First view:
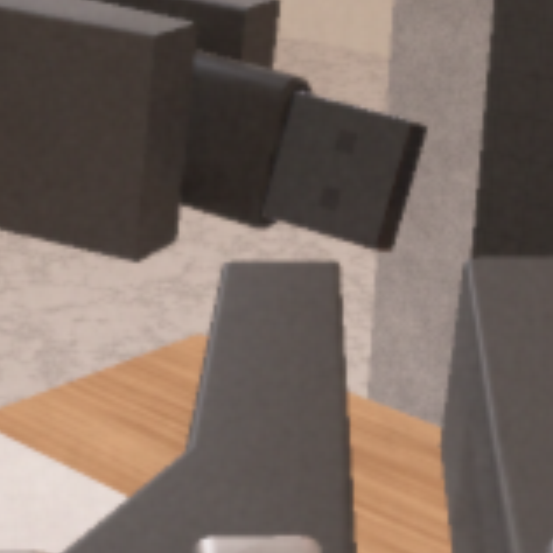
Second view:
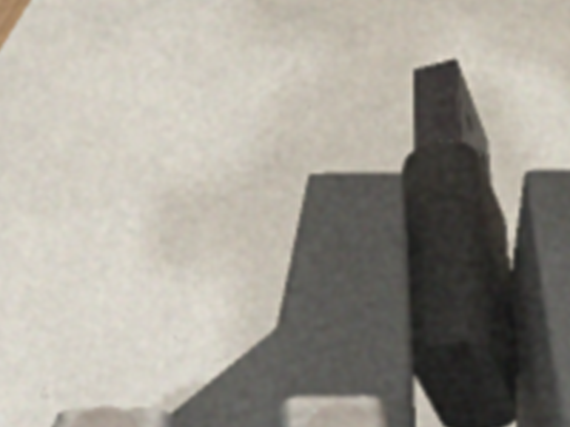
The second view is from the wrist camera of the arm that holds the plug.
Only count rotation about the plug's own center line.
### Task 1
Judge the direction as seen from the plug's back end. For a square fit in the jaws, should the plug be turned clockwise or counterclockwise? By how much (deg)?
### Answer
19° clockwise
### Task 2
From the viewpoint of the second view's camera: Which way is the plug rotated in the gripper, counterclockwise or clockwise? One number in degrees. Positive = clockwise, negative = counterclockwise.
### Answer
-19
